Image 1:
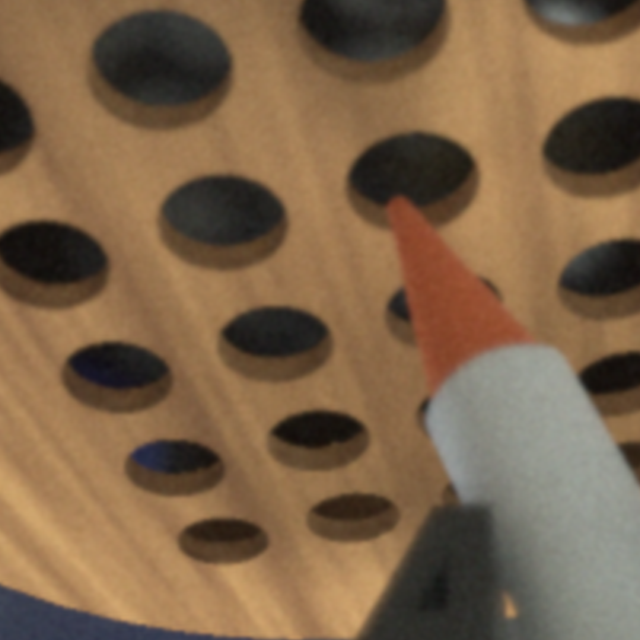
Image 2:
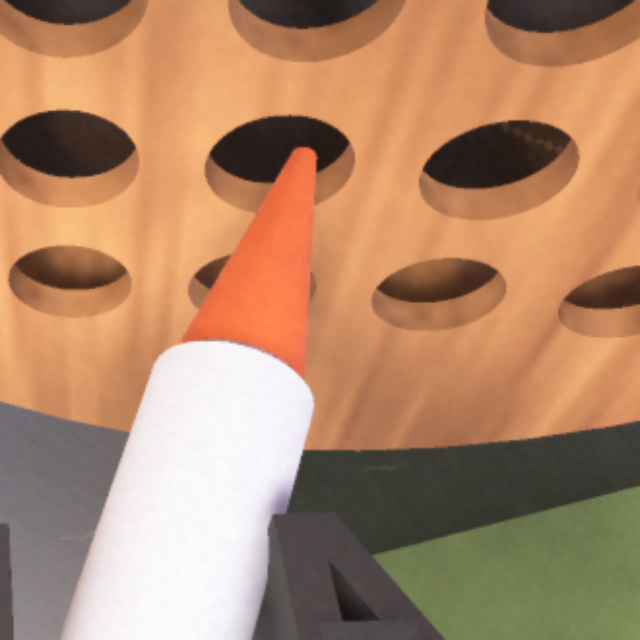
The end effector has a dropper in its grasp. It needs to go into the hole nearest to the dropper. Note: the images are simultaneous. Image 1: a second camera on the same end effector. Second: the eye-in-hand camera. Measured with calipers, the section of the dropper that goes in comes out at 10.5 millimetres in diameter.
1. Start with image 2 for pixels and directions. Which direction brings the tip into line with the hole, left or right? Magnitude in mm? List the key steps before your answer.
Tip at (304, 156), hole at (278, 167)
Gap along the axis ≈ 0.4 mm
Pushed straight in, it lands at (304, 152)
Its miss has a component of 25.8 px right
Scale that way ≈ 11.86 px/mm
Offset = 25.8 / 11.86 = 2.2 mm
So: 2.2 mm left
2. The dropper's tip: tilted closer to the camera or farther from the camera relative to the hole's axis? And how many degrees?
5° farther
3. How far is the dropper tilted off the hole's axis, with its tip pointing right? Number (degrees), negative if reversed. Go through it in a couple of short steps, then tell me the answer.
Tip at (304, 156)
30 mm back along its center line: (214, 446)
If it were straight, that would be at (315, 469)
The difference has a component of 99.8 px left
At about 13.71 px/mm, that's 99.8 / 13.71 = 7.3 mm
Its back end leans asin(7.3 / 30) = 14° that way, so its tip points right
So: +14
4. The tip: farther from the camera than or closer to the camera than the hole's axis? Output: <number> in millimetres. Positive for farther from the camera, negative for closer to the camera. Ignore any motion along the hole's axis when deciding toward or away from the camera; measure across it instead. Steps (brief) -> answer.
Image 2: tip at (304, 156), hole at (278, 167)
Image 1: tip at (397, 206), hole at (412, 184)
Let g be the gap along the axis, d the offset away from image 2's camera, and s the offset to the right in image 2
s ≈ 2.2 mm
In image 2 it looks -0.7 mm out along the axis: 0.76 g + 0.65 d - 0.01 s = -0.7
In image 1 it looks 1.9 mm out along the axis: 0.66 g - 0.73 d + 0.19 s = 1.9
Solving: g = 0.5 mm, d = -1.6 mm
So: -1.6
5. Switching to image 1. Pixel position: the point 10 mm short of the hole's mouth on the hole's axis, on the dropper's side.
(422, 258)
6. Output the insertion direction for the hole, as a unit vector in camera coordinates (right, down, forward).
[-0.14, -0.81, 0.57]
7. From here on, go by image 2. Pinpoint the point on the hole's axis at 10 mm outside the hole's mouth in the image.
(281, 260)
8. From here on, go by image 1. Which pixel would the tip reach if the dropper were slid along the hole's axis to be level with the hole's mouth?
(397, 203)
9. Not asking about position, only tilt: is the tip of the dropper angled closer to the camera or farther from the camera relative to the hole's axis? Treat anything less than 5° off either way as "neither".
neither
